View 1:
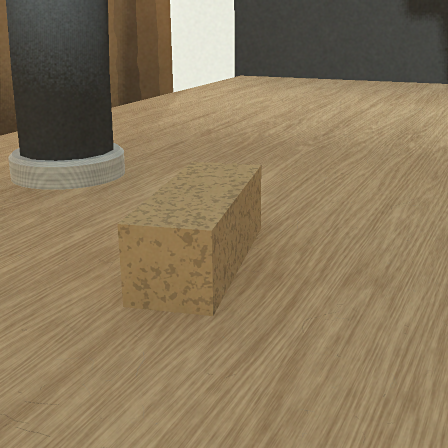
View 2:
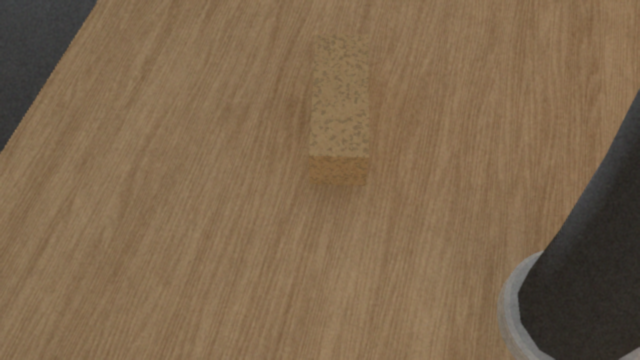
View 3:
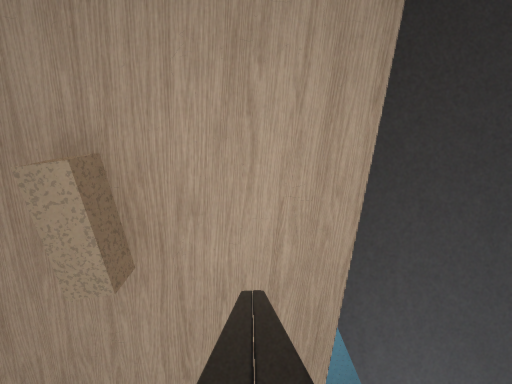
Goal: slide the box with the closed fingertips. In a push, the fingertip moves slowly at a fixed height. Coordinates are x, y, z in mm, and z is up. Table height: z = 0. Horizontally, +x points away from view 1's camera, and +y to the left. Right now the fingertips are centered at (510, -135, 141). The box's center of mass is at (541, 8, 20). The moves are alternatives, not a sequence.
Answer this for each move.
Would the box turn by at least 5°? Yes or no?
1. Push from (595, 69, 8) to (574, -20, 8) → Yes
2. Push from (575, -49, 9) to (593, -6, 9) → Yes
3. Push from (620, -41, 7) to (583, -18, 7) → No
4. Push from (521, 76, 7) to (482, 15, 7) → Yes
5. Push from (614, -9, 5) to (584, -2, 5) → No
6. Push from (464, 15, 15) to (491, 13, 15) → No
